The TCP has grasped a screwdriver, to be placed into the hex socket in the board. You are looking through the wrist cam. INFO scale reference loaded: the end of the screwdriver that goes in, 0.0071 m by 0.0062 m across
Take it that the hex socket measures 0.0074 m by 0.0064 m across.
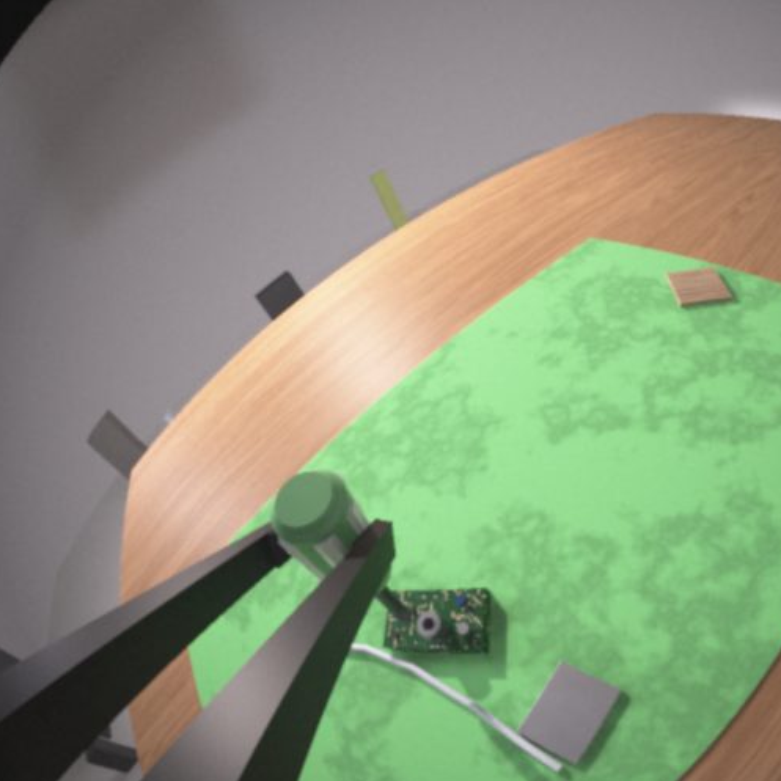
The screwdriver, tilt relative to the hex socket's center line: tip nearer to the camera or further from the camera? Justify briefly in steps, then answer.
If it were straight, the screwdriver would be seen about 36° from end-on
It's seen about 22° from end-on
Its tail end leans 36 - 22 = 14° nearer to the camera, so its tip points further from the camera
So: Further

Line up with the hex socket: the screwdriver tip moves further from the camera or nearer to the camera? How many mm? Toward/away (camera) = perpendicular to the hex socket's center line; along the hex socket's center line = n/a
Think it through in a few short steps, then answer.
Tip at [403, 615], hex socket at [428, 624]
Gap along the axis ≈ 10.0 mm
Pushed straight in, it lands at [414, 620]
Its miss has a component of 13.9 px further from the camera
Scale that way ≈ 1.78 px/mm
Offset = 13.9 / 1.78 = 7.8 mm
So: Nearer, 7.8 mm

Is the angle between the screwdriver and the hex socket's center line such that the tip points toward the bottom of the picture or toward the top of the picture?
Down

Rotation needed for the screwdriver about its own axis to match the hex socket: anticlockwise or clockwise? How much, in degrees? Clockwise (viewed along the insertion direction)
Can't tell exactly from this view: probably between 17° clockwise and 11° anticlockwise. I'd look again from closer, or from another side.
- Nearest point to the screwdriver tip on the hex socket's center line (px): [417, 618]
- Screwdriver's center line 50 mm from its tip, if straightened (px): [332, 577]
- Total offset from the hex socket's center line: 7.9 mm
